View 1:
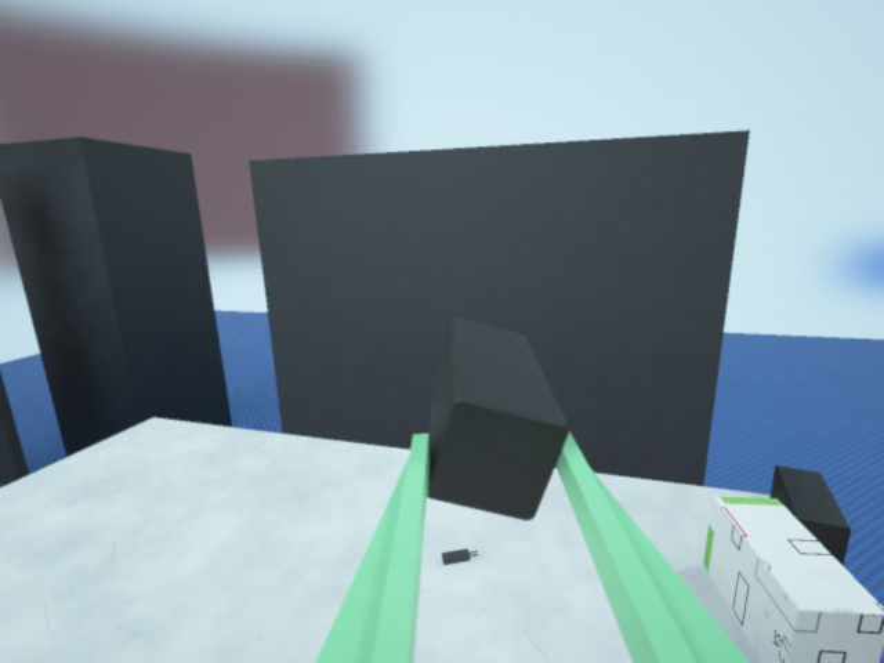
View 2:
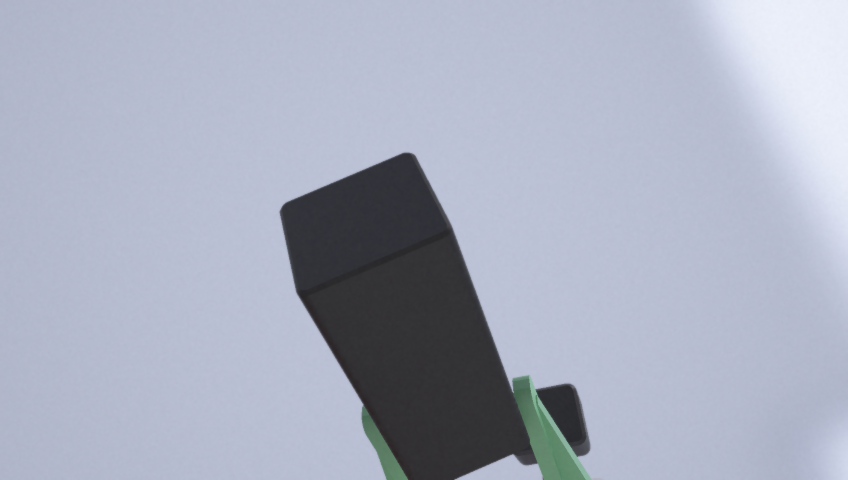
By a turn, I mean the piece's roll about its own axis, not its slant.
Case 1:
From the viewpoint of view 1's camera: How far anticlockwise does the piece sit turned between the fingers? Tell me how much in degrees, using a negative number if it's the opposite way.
-17

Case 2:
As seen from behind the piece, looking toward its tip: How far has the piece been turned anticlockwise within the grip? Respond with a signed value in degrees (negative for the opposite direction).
-17
